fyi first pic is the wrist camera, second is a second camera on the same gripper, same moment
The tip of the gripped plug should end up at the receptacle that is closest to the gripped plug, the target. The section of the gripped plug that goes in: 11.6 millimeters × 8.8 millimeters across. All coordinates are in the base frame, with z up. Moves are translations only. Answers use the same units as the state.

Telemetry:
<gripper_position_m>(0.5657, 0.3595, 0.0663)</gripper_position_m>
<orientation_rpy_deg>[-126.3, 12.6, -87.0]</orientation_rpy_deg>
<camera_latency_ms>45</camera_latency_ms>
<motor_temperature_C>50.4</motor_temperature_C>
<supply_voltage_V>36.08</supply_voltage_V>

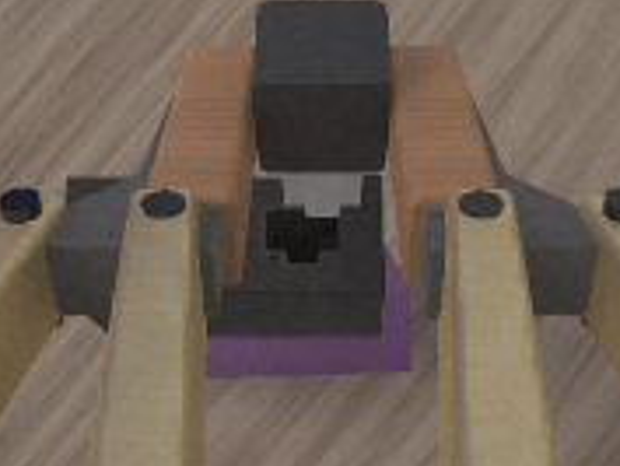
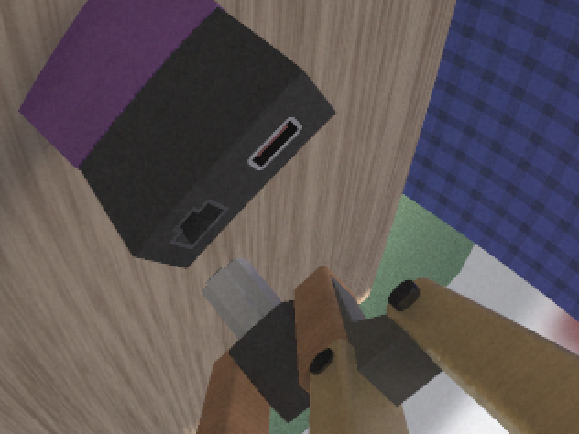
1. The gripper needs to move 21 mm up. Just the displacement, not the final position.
(0.0000, 0.0000, 0.0210)
